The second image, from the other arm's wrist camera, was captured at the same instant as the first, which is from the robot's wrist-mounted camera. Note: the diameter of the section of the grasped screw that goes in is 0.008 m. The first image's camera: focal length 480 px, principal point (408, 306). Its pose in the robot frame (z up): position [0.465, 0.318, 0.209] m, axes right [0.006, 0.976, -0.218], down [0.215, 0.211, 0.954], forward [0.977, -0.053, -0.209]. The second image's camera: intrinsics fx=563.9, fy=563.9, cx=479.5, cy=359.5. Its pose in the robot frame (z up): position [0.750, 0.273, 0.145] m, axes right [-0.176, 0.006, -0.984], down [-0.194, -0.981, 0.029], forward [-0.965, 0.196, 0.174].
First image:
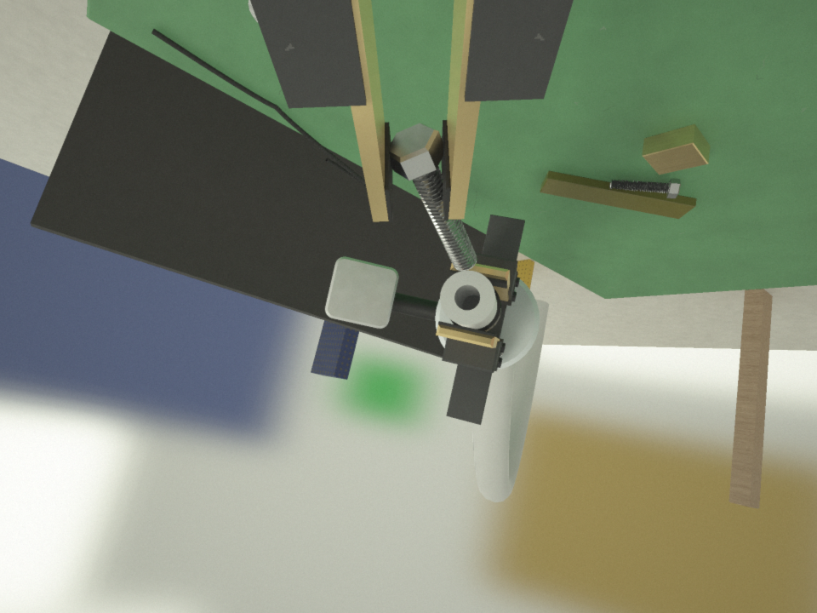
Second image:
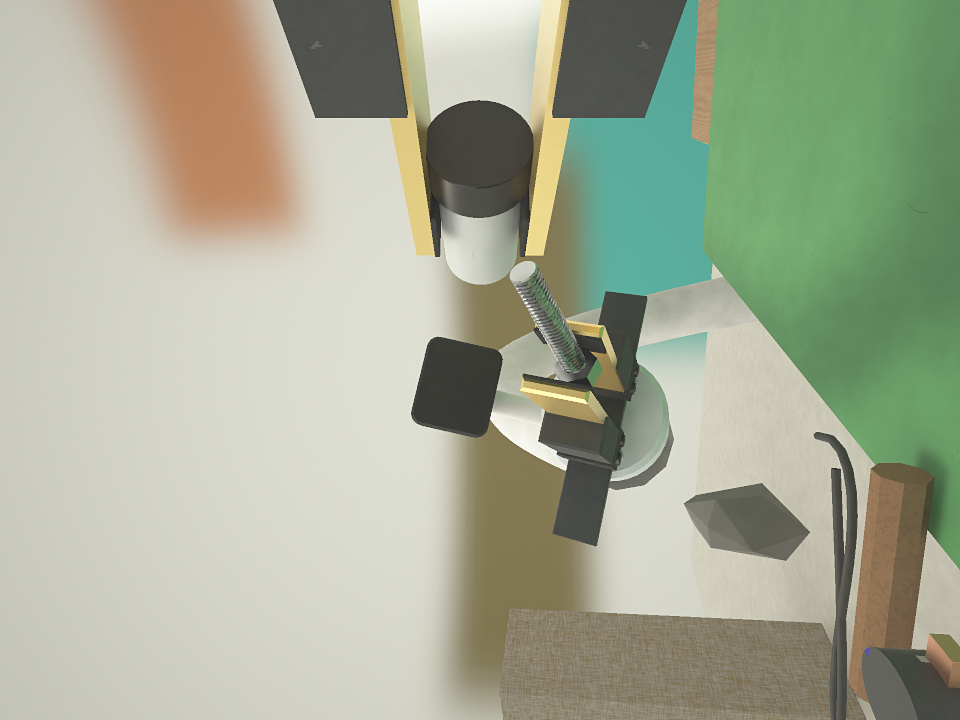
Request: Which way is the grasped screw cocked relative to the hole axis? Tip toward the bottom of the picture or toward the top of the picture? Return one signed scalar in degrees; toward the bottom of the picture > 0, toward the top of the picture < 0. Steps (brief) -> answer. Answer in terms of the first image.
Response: Tip at (465, 261)
30 mm back along its center line: (434, 192)
If it were straight, that would be at (455, 240)
The difference has a component of 53.9 px toward the top of the picture
At about 3.69 px/mm, that's 53.9 / 3.69 = 14.6 mm
Its tail end leans asin(14.6 / 30) = 29° that way, so its tip points toward the bottom of the picture
Final answer: 29
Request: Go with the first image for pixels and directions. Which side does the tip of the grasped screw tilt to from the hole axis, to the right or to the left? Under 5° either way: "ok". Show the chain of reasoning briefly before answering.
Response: Tip at (465, 261)
30 mm back along its center line: (434, 192)
If it were straight, that would be at (455, 240)
The difference has a component of 23.1 px to the left
At about 3.76 px/mm, that's 23.1 / 3.76 = 6.1 mm
Its tail end leans asin(6.1 / 30) = 12° that way, so its tip points to the right
Final answer: Right
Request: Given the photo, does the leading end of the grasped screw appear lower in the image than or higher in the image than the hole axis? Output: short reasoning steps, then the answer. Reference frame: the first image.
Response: Tip at (465, 261), hole at (467, 297)
Gap along the axis ≈ 4.5 mm
Pushed straight in, it lands at (466, 264)
Its miss has a component of 33.2 px toward the top of the picture
Scale that way ≈ 3.03 px/mm
Offset = 33.2 / 3.03 = 11.0 mm
Final answer: Higher
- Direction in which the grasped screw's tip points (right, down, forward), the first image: [0.37, 0.56, 0.74]
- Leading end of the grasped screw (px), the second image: (522, 271)
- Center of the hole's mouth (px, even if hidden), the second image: (481, 253)
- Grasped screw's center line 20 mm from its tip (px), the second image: (550, 320)
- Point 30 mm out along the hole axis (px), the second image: (482, 306)
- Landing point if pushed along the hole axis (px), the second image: (523, 261)
